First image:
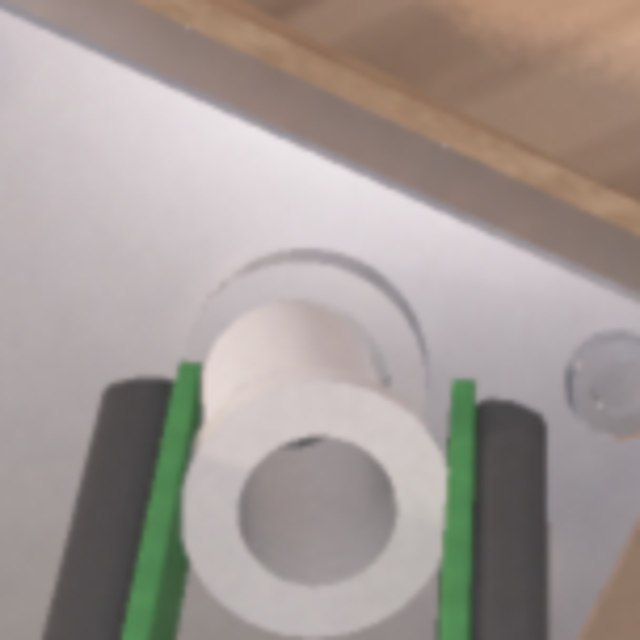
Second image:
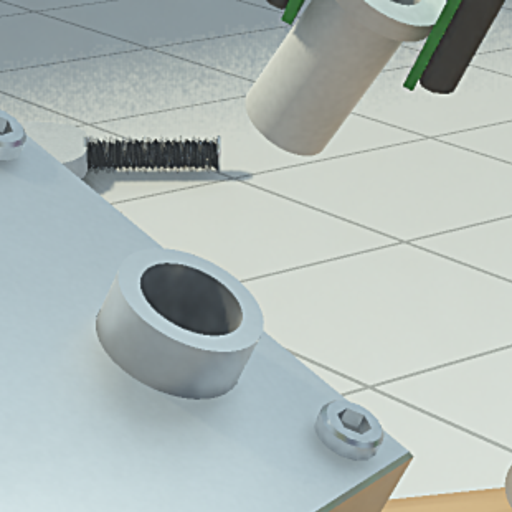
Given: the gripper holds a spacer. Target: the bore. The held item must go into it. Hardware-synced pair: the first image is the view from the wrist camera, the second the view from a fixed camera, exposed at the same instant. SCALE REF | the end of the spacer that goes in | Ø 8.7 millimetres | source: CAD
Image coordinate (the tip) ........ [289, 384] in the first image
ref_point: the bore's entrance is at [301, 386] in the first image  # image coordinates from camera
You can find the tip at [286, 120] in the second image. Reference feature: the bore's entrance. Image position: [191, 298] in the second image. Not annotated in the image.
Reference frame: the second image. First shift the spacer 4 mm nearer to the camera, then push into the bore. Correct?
No. Swing the spacer's rear end 8° to the left and 6° further from the camera, pivoting on its tip. Then make that move, and guide it straight in.
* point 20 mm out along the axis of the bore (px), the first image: [276, 461]
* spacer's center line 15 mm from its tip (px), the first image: [311, 484]
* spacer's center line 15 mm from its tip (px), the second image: [368, 5]
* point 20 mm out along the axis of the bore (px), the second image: [272, 133]
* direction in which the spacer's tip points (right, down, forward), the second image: [-0.52, 0.57, 0.64]
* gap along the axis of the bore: 20 mm
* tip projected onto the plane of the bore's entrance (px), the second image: [207, 282]
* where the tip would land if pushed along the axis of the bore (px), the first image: [312, 321]
